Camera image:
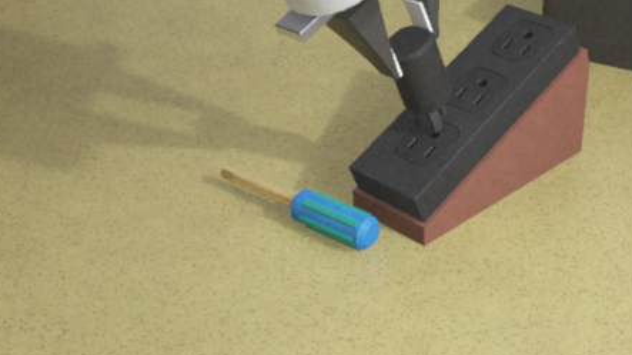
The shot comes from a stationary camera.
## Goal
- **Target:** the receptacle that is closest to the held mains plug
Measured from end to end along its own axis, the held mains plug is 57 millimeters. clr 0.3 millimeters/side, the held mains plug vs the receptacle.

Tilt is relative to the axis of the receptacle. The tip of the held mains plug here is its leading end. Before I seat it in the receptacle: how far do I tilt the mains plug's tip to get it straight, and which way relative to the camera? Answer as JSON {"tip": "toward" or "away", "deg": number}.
{"tip": "away", "deg": 2}
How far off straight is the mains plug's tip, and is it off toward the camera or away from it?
2°, toward the camera
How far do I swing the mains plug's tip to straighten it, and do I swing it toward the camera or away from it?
2°, away from the camera
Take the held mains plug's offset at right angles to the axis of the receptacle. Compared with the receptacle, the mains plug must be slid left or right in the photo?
Left
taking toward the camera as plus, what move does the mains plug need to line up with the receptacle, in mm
+11.2 mm
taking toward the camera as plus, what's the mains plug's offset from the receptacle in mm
-11.2 mm
